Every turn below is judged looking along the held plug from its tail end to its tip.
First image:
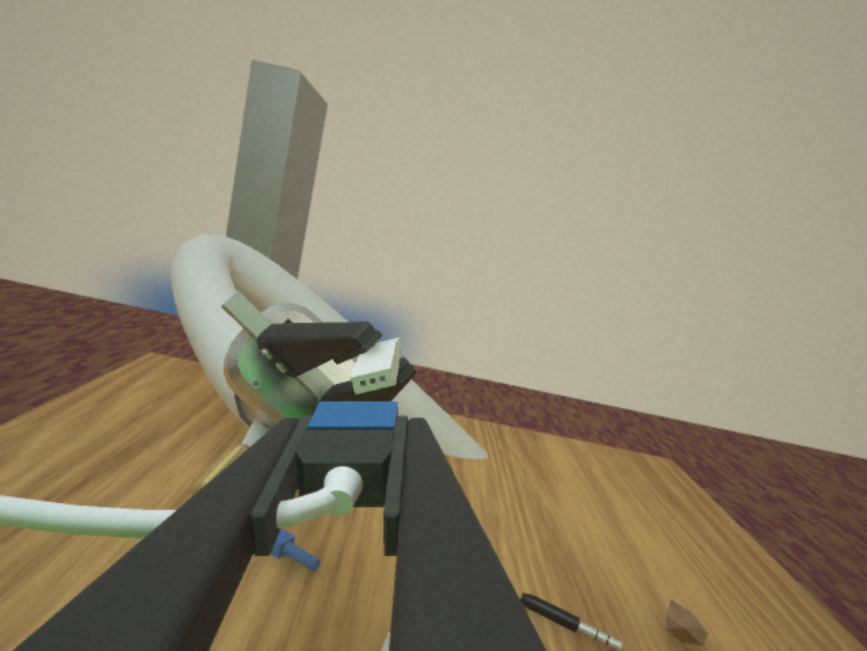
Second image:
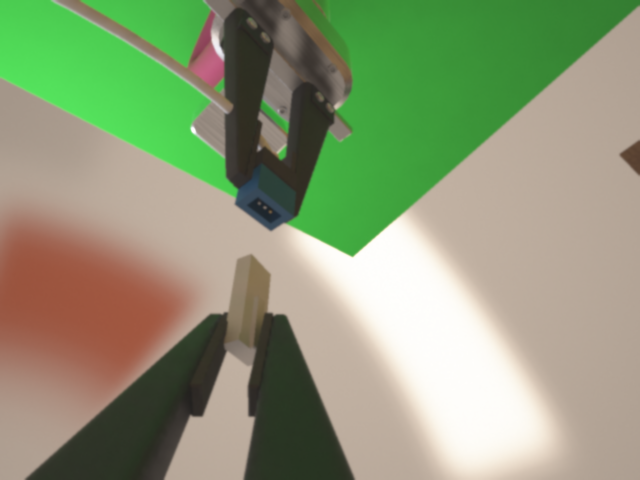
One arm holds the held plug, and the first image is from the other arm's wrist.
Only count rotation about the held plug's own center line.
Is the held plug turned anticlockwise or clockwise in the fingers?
anticlockwise
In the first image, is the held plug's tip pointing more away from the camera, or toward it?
toward
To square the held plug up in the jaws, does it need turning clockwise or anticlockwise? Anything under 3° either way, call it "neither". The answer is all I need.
clockwise
